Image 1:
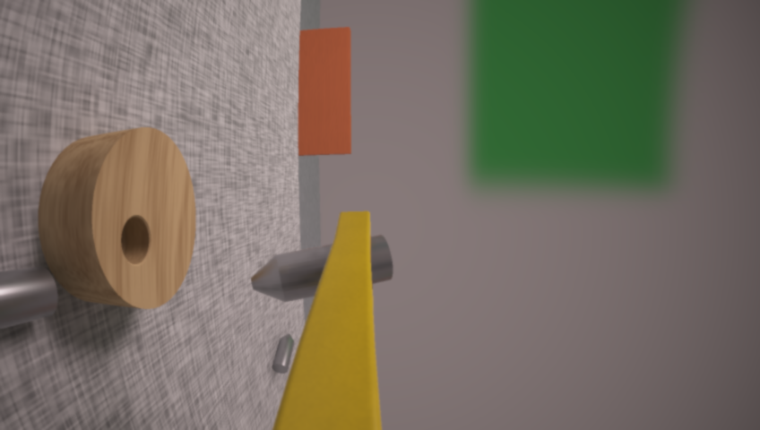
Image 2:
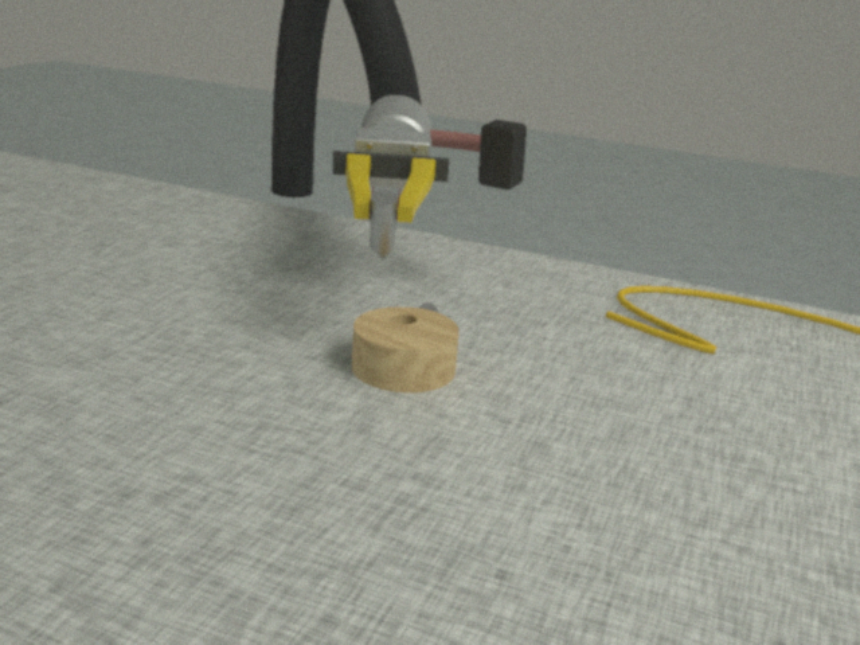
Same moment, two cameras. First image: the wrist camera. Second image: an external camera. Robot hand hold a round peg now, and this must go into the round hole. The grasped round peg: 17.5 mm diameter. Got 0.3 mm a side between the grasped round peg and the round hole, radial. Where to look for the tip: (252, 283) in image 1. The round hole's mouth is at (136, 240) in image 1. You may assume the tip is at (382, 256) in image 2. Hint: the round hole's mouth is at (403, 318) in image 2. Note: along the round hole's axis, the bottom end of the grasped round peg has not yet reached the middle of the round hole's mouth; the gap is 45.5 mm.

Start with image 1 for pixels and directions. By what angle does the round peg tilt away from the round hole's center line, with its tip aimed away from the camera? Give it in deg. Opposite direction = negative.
-17

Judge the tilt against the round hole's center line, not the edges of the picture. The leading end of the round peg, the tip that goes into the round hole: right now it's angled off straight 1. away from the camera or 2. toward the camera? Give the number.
2

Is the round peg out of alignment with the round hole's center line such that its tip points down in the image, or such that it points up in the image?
down

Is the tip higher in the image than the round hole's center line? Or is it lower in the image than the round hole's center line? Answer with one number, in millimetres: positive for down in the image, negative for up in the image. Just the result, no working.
14.6

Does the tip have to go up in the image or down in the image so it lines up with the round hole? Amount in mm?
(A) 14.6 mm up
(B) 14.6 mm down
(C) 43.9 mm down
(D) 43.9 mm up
A

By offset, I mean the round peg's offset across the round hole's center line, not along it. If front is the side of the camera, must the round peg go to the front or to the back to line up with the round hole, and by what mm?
To the front, 9.7 mm.

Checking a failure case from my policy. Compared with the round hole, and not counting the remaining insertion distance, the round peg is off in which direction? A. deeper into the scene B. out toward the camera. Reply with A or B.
A
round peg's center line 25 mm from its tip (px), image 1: (319, 270)
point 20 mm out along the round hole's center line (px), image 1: (178, 241)
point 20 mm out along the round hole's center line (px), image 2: (405, 292)
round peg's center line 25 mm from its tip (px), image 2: (383, 227)
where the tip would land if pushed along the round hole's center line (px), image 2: (379, 317)
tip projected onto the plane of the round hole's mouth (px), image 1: (150, 278)

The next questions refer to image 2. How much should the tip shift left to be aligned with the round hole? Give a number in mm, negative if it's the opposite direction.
-17.5

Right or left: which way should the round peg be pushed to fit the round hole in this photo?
It should be pushed to the right.
